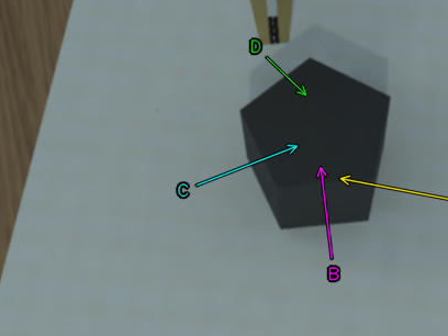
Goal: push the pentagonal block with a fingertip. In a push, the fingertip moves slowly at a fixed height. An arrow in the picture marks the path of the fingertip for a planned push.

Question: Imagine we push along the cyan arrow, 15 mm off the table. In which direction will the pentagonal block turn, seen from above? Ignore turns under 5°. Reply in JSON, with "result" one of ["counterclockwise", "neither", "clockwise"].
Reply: {"result": "clockwise"}

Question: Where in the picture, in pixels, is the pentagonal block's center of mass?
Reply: (318, 149)

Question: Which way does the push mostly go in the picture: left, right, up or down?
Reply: right

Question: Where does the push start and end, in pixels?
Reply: From (196, 185) to (296, 146)
